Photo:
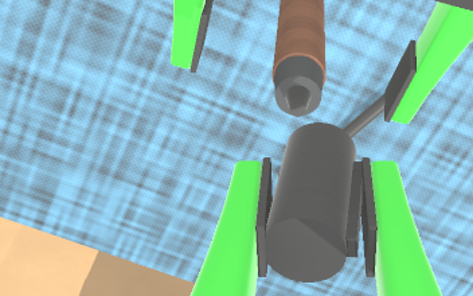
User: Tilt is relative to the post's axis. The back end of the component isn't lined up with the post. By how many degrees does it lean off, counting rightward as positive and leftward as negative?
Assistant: -6°
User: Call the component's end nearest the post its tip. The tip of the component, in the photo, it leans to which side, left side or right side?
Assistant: right
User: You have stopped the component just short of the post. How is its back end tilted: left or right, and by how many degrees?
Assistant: Left, 6°
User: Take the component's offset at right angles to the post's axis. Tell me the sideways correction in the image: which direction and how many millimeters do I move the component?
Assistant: Left, 7 mm
